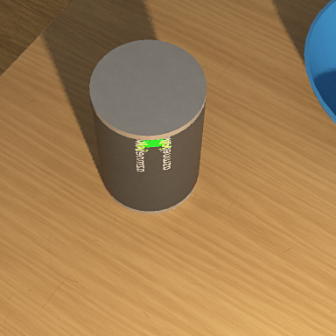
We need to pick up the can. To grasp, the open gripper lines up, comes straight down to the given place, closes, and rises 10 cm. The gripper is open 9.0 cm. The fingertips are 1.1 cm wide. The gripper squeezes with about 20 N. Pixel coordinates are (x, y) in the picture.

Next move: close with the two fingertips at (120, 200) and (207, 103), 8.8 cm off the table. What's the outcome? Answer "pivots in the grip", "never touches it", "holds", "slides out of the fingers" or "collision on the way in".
collision on the way in
